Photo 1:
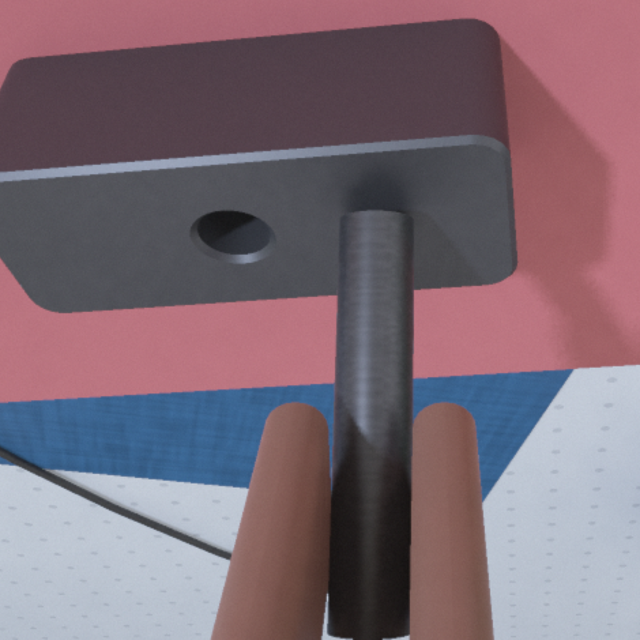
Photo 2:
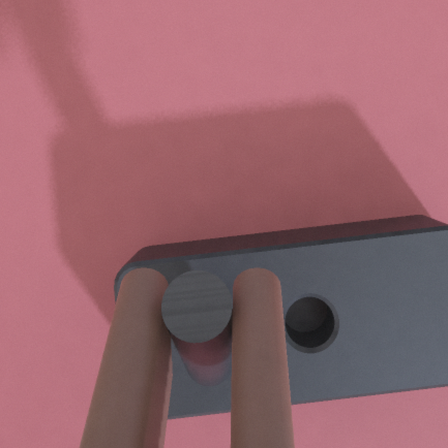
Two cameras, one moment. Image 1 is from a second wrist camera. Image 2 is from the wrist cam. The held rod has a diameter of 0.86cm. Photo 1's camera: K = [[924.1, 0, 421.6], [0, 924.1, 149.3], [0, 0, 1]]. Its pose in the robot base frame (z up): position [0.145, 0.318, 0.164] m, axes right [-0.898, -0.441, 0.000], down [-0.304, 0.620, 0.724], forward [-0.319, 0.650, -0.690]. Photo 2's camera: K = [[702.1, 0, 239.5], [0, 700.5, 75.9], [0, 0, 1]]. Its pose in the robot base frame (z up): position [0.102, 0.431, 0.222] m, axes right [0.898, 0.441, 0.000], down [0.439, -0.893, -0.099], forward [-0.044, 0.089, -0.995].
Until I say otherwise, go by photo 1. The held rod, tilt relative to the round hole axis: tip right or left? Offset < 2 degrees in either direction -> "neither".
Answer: left
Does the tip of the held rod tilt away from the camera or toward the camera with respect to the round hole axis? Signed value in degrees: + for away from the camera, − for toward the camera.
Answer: -24
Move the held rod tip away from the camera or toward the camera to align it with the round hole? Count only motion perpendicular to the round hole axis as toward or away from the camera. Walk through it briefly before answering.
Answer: Photo 1: tip at [376, 220], round hole at [233, 237]
Photo 2: tip at [209, 359], round hole at [310, 323]
Let g be the gap along the axis, d the offset away from photo 1's camera, and s the offset to the right in photo 1
s ≈ 16.6 mm
In photo 1 it looks -4.5 mm out along the axis: 0.8 g + 0.6 d - 0.05 s = -4.5
In photo 2 it looks -0.7 mm out along the axis: 0.25 g - 0.83 d - 0.5 s = -0.7
Solving: g = 1.9 mm, d = -8.6 mm
So: away
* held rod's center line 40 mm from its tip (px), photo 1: [370, 602]
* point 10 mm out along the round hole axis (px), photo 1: [220, 306]
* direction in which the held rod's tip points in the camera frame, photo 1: [0.00, -0.94, 0.33]
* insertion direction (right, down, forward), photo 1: [0.00, -0.72, 0.69]
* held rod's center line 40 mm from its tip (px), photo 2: [197, 310]
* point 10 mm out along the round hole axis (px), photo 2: [316, 338]
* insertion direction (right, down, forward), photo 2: [0.00, 0.10, 1.00]
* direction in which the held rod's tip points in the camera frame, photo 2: [0.00, 0.50, 0.86]
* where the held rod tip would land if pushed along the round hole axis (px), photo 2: [210, 356]
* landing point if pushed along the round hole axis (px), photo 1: [377, 207]
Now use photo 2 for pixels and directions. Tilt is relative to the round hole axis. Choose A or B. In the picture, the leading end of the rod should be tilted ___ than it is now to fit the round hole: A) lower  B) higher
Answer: B
